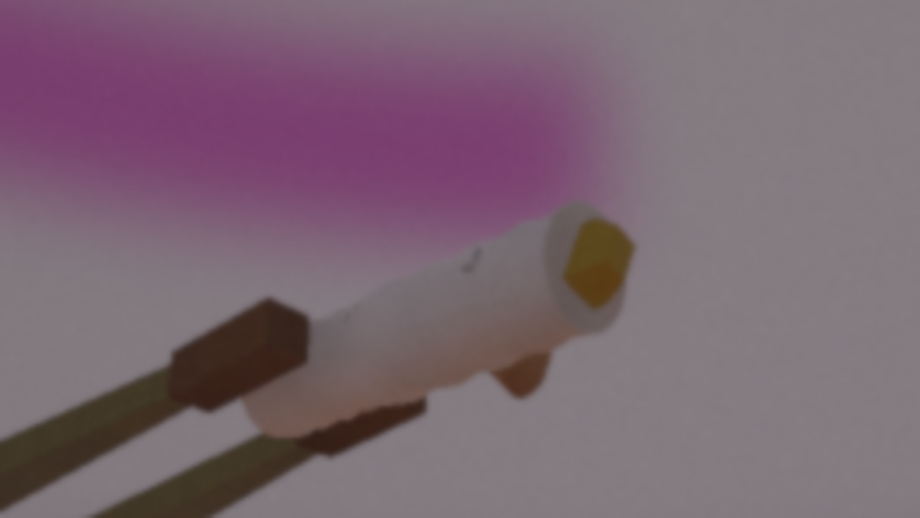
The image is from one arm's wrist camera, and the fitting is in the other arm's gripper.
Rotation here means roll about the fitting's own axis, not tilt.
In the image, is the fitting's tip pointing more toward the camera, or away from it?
Toward

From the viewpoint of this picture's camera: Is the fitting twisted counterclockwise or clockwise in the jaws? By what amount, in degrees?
Clockwise, 20°
